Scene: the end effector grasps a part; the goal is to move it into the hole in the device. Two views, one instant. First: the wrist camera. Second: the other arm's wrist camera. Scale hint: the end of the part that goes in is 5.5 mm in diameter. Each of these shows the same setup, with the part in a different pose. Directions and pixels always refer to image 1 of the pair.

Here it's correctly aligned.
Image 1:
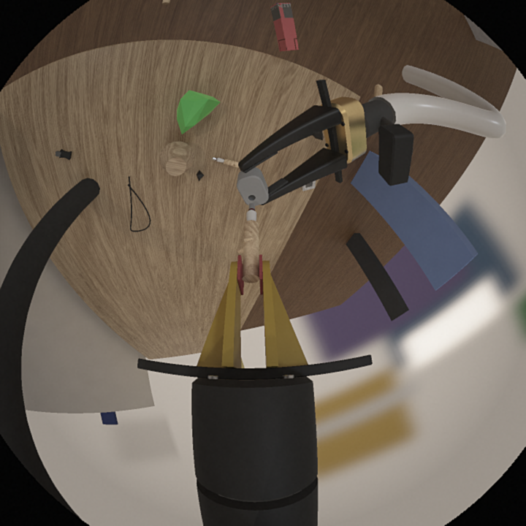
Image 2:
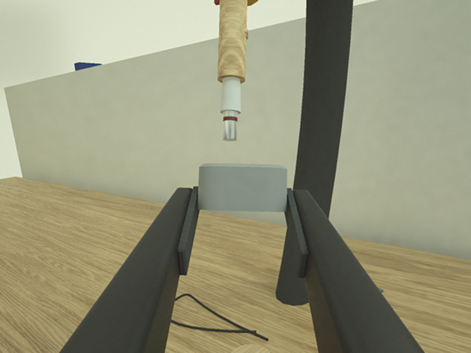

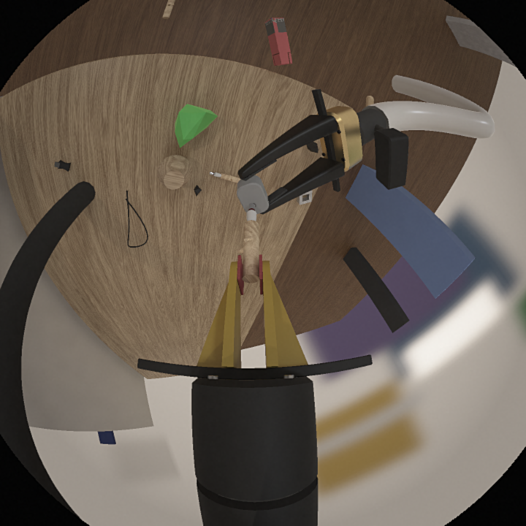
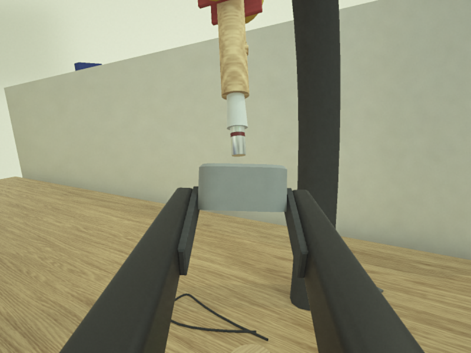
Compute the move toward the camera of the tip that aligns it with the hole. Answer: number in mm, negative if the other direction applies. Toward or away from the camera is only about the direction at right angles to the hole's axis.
-3.7

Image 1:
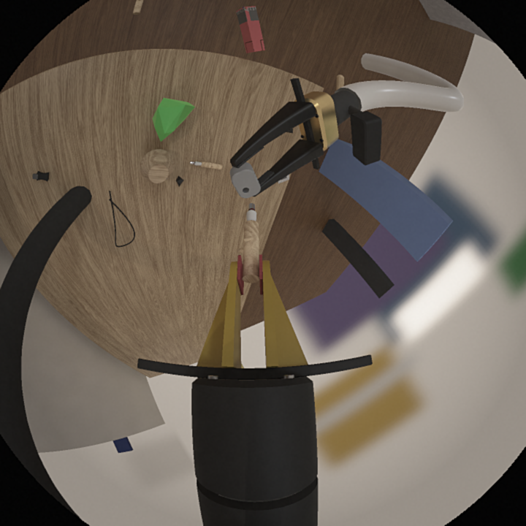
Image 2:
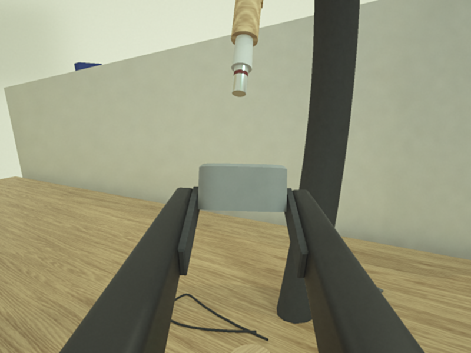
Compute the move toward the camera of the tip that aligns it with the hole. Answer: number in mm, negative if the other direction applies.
-3.3

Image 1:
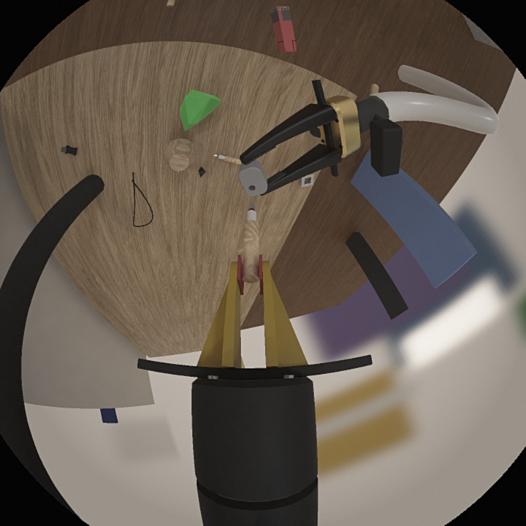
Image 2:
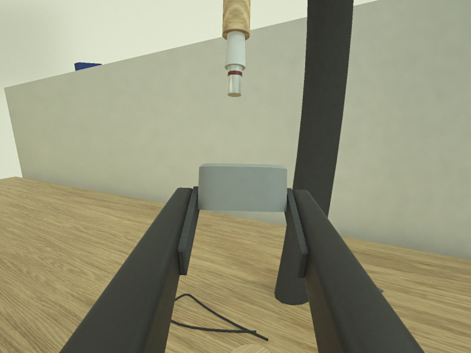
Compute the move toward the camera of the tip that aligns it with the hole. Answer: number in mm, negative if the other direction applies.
-1.5
